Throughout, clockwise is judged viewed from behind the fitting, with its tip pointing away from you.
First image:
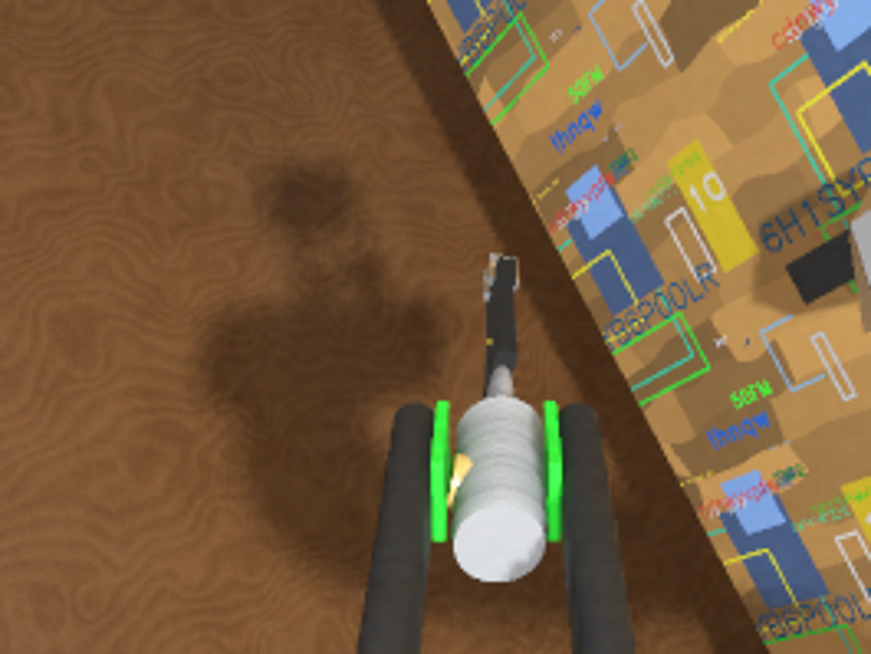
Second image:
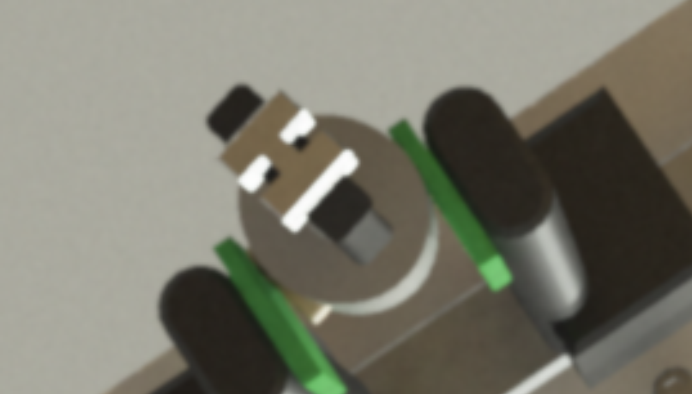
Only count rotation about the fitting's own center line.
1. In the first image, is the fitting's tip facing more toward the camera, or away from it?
Away
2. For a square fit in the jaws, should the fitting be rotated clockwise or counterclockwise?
Counterclockwise
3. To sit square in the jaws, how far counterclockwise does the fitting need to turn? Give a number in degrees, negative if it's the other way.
14
